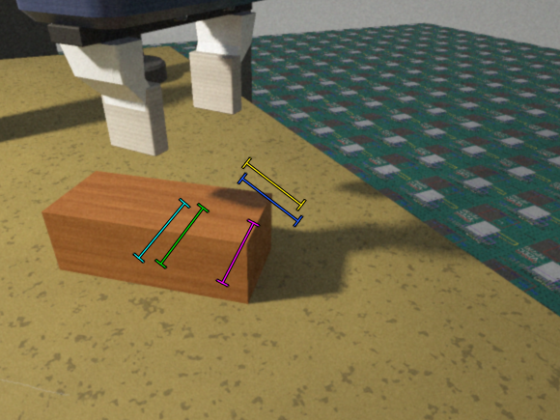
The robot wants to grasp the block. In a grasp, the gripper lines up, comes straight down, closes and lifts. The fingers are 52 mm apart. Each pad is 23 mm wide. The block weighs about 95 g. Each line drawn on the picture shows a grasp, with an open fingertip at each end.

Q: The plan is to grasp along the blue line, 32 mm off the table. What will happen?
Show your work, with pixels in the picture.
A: Open fingertips: [242, 178] and [298, 221]
Way in: clear.
The fingers overlap it by 3 mm from their tips.
They meet a corner or a slope.
That's too steep for friction to hold.
Answer: It slips out as the fingers close.
